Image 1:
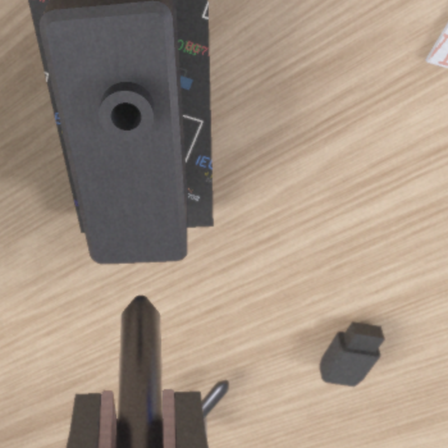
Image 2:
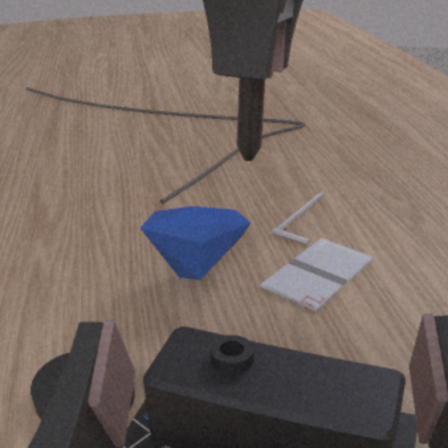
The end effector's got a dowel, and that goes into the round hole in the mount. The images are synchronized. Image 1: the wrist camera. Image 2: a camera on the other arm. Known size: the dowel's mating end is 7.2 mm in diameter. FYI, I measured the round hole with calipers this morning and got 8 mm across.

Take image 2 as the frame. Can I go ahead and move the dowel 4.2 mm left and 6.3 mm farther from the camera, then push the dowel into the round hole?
No. That move goes the wrong way. Tilt the dowel's rear end 2.6° closer to the camera, pivoting on its tip. Move the dowel 4.2 mm left and 6.3 mm closer to the camera. Then slide it straight in.
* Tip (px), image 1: x=140, y=300
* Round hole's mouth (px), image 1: x=126, y=116
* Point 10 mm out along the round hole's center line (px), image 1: x=123, y=137
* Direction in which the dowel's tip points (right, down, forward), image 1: [0.01, -0.71, 0.70]
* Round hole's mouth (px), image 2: x=232, y=348
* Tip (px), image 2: x=248, y=159
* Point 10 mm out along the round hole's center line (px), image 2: x=232, y=325
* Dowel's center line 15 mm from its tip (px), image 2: x=250, y=108
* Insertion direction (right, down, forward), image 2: [-0.04, 0.87, 0.48]
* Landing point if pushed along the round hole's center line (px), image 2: x=244, y=336
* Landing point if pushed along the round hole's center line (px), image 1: x=154, y=122
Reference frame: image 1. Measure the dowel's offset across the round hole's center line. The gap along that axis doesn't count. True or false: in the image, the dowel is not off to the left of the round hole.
True
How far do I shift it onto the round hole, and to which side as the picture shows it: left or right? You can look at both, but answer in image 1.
7.5 mm to the left
